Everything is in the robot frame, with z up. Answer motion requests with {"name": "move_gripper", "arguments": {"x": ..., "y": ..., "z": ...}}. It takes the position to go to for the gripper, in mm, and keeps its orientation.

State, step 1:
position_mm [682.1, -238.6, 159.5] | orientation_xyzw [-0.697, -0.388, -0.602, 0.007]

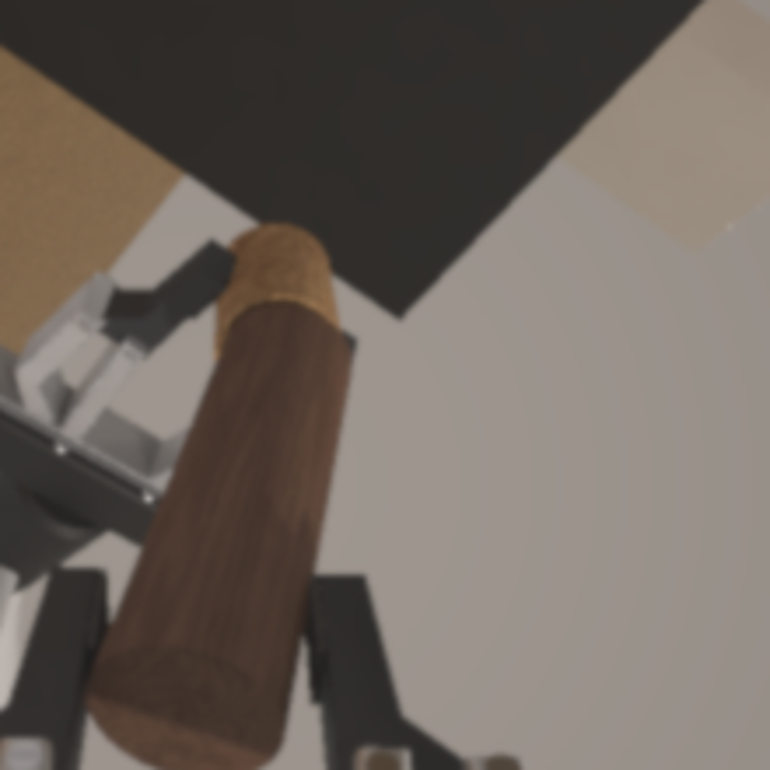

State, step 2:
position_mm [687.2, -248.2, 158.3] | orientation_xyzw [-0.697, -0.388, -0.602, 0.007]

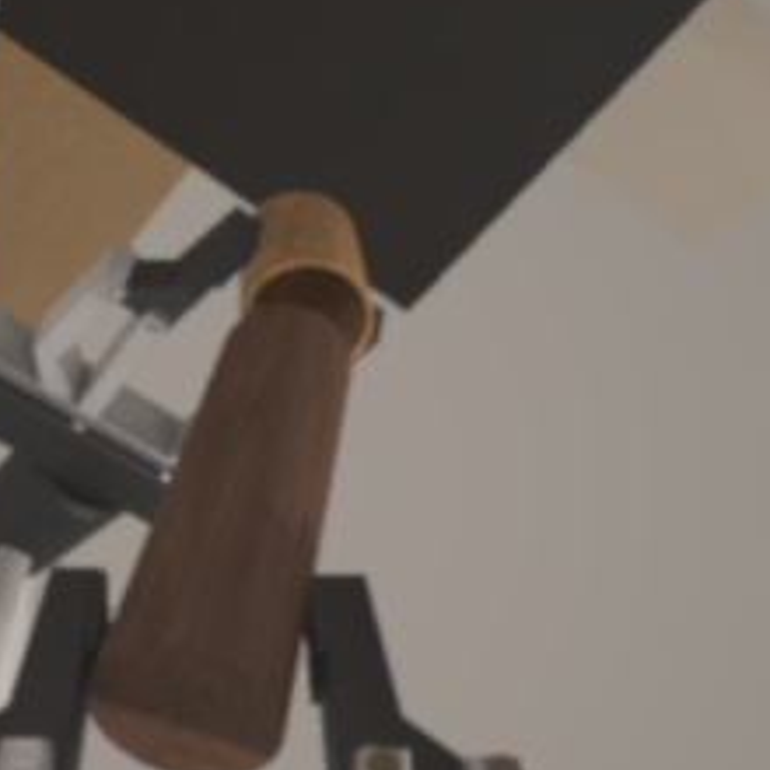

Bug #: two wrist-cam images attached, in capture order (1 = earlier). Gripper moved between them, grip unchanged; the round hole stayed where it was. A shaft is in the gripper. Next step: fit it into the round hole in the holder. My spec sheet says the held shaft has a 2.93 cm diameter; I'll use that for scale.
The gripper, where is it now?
[687.2, -248.2, 158.3]
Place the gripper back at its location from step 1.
{"name": "move_gripper", "arguments": {"x": 682.1, "y": -238.6, "z": 159.5}}
